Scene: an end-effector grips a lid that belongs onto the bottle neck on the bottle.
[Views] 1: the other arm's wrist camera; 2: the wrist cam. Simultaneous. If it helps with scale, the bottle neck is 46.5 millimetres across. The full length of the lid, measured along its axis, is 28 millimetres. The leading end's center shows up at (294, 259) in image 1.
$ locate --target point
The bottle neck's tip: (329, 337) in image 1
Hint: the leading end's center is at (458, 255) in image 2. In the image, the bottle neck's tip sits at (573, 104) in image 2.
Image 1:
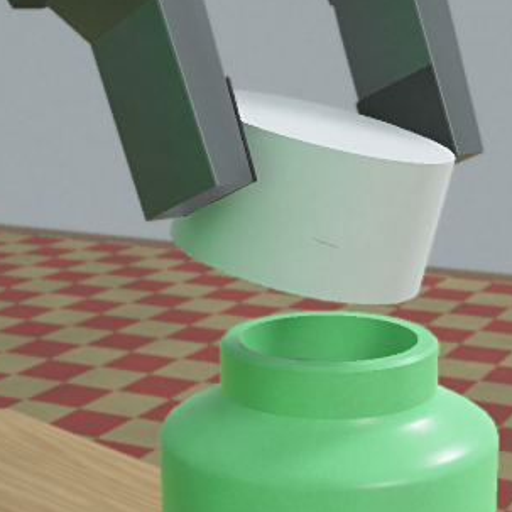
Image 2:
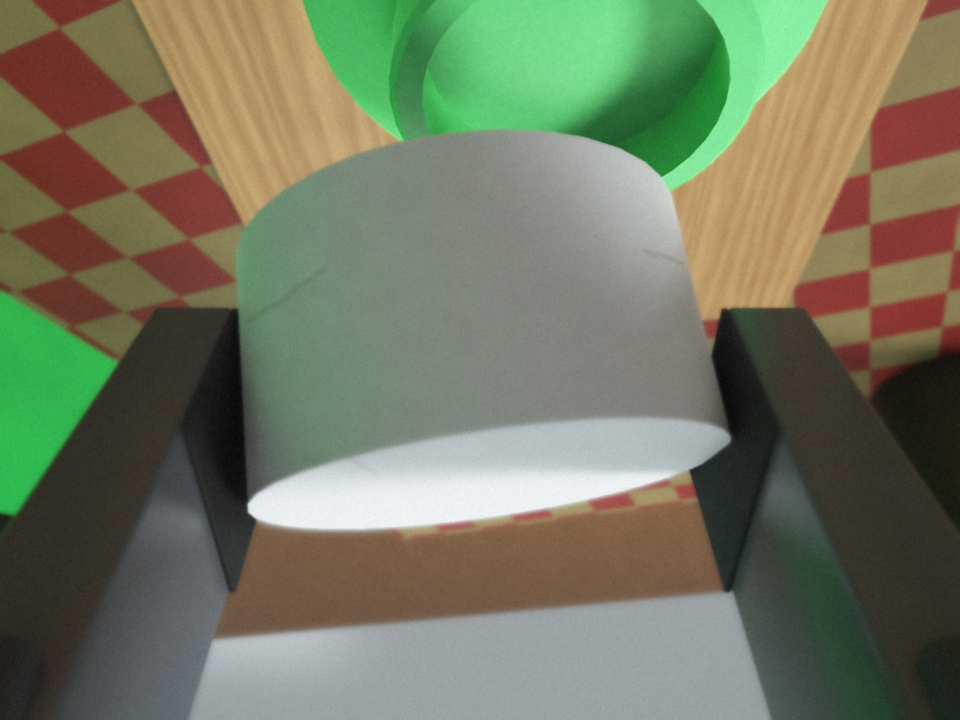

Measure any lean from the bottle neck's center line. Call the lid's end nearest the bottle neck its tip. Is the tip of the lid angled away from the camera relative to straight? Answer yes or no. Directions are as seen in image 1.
yes

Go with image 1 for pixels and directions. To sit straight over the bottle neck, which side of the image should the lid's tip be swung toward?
Right

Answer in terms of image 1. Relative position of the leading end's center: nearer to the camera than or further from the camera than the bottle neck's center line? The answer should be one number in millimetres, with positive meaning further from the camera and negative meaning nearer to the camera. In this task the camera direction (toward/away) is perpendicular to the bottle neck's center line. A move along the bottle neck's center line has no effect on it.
-13.6
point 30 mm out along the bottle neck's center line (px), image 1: (329, 197)
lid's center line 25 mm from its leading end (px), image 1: (324, 138)
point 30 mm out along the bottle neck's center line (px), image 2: (589, 302)
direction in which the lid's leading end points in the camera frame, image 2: [-0.14, -0.94, 0.32]
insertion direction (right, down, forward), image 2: [0.00, -0.87, 0.50]
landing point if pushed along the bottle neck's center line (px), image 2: (460, 134)
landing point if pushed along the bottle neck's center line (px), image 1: (294, 354)
